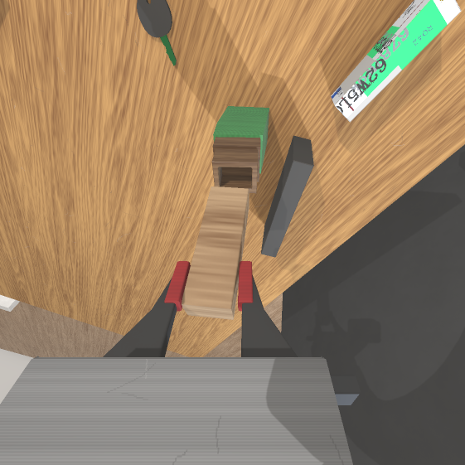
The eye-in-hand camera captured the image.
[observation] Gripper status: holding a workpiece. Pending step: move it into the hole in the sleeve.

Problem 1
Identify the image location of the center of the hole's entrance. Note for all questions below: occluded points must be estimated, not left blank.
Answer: (235, 178)

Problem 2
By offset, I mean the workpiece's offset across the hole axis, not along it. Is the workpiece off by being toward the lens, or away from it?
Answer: Toward the lens, 3.1 mm.

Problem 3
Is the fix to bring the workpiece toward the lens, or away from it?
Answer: Away from the lens, 3.1 mm.

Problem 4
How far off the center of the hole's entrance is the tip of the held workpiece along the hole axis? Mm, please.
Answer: 30.5 mm

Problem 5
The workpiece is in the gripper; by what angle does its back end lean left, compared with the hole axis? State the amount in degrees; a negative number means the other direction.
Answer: 2

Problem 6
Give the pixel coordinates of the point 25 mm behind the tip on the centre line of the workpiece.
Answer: (224, 227)

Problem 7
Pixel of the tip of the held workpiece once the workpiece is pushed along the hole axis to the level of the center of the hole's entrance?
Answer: (233, 174)

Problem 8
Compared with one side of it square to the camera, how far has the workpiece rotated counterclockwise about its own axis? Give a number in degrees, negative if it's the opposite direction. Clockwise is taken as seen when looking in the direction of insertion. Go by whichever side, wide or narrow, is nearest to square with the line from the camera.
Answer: 12

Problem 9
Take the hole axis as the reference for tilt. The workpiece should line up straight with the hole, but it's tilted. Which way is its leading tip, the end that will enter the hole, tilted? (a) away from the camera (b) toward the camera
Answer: b

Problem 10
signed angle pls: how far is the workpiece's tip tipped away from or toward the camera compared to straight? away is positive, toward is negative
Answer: -13°

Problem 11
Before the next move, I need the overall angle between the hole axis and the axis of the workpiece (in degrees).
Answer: 13
